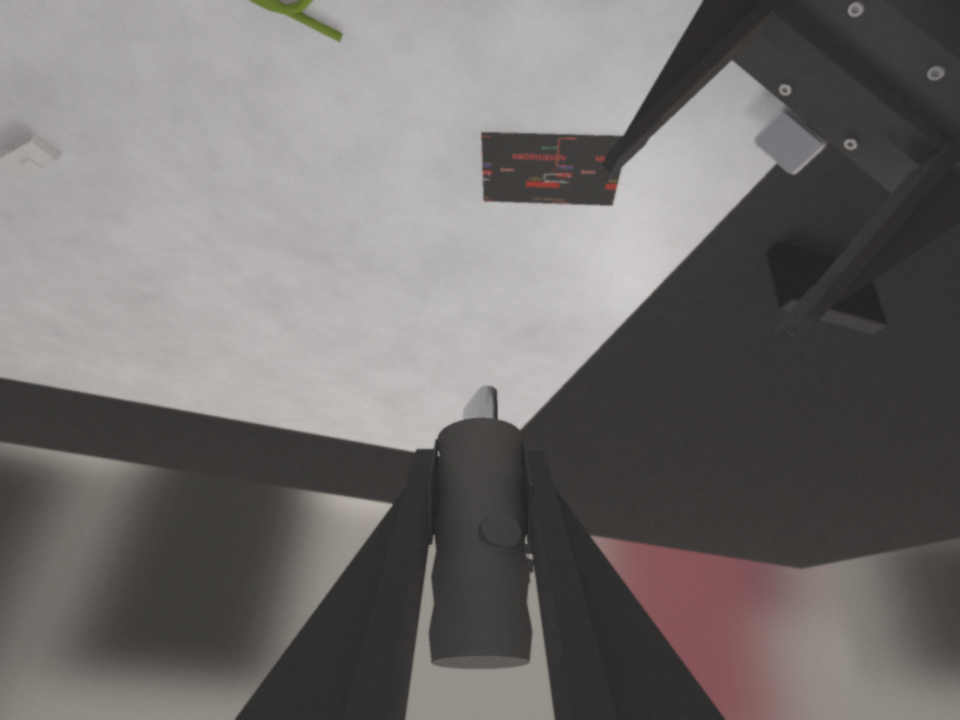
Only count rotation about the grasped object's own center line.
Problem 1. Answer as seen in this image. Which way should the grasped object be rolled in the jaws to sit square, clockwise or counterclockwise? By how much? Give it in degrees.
counterclockwise, 23°
